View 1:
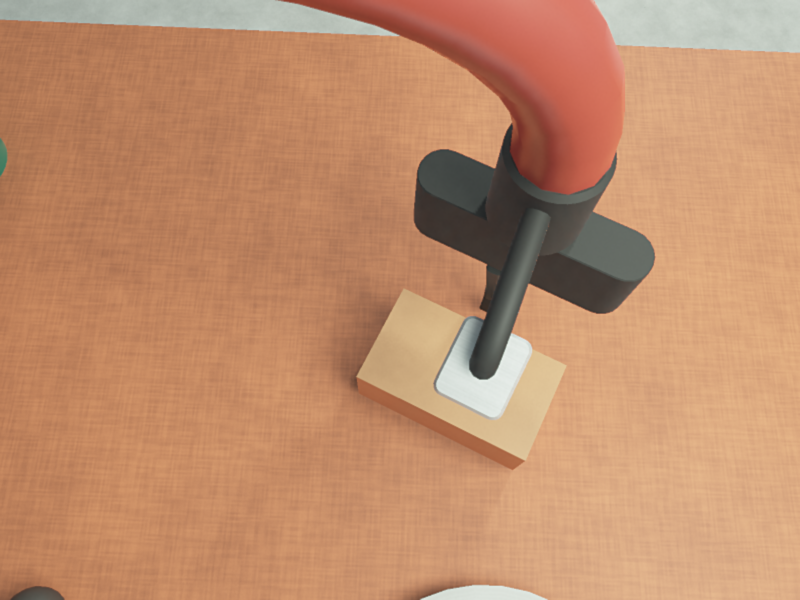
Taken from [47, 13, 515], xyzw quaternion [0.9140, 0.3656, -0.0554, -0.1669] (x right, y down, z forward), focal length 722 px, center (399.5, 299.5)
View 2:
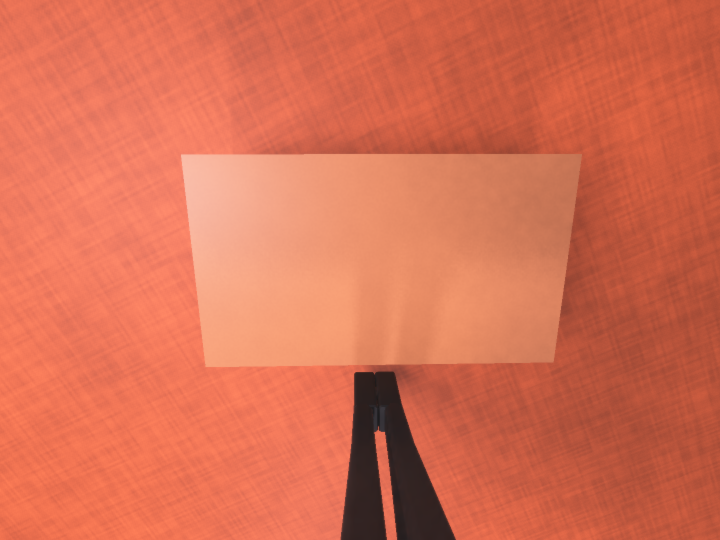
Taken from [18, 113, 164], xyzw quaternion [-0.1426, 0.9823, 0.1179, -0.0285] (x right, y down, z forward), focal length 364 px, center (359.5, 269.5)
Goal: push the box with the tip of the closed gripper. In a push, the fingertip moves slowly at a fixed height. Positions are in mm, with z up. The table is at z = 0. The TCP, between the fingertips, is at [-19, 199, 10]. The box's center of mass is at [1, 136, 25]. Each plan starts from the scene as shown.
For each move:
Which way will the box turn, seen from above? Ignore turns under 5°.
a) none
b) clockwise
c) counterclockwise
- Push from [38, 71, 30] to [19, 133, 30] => c
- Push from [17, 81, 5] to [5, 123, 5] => a
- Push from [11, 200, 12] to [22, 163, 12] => b
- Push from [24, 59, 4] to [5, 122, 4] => a
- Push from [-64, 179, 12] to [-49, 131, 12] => c
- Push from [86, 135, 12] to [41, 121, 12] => b
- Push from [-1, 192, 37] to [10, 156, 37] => b
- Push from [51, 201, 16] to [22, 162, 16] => b
